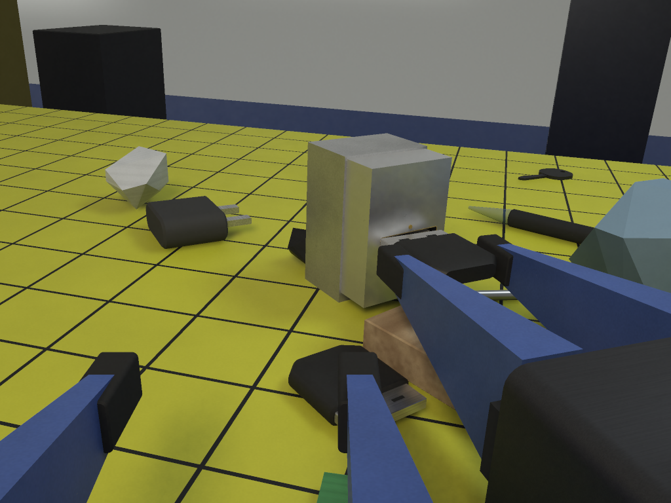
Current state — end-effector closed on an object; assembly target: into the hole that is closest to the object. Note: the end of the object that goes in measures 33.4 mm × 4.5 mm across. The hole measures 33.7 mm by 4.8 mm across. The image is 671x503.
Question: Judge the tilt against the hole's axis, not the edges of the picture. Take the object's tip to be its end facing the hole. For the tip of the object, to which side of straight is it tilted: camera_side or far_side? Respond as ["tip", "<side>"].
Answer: ["tip", "far_side"]

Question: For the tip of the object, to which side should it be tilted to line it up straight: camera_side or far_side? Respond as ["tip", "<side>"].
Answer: ["tip", "camera_side"]

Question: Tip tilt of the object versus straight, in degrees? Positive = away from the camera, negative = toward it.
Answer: +8°

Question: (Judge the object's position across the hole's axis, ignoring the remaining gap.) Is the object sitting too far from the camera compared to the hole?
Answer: No

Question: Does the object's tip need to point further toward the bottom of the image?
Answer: Yes
